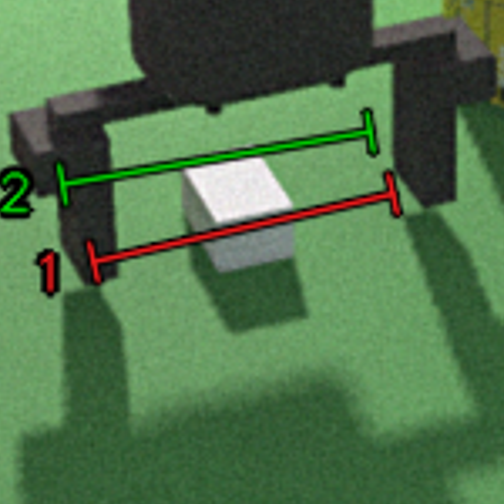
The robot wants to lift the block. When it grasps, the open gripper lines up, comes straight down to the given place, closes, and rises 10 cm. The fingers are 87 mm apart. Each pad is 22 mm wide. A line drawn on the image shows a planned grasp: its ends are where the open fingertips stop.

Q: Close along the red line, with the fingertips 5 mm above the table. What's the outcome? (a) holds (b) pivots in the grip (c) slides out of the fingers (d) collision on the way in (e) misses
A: a
